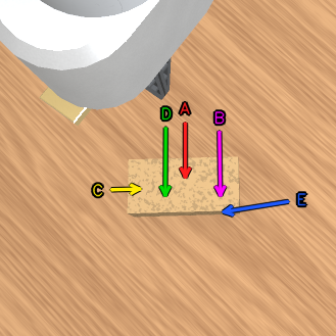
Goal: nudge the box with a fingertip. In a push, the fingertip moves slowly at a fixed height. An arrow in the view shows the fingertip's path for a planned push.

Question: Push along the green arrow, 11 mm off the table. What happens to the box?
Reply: It slides, and turns counterclockwise by about 35° (seen from above).
